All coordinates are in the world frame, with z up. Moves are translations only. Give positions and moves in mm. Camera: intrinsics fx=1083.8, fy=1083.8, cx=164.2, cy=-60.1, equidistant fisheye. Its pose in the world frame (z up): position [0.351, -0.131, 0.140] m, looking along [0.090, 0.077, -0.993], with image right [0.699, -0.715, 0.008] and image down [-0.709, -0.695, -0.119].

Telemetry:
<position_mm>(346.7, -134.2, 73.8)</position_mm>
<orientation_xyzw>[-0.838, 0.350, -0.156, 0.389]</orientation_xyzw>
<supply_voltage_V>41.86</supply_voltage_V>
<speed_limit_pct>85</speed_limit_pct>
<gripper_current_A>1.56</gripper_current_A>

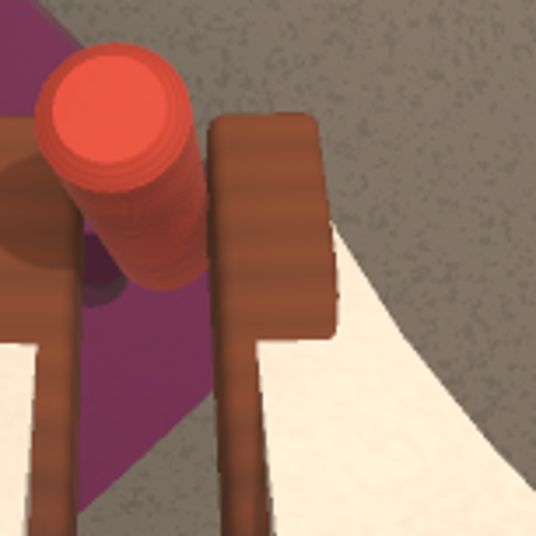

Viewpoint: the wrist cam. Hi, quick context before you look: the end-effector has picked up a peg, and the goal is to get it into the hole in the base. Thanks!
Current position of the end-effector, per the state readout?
(346.7, -134.2, 73.8)
